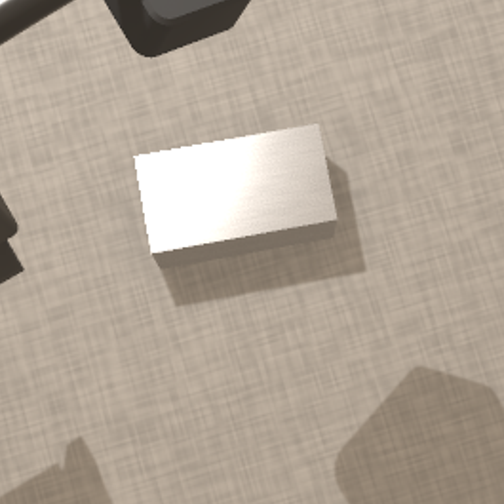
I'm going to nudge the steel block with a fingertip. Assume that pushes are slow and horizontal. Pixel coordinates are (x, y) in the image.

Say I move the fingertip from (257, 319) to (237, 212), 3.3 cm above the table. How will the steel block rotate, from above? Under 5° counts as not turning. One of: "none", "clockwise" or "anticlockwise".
none
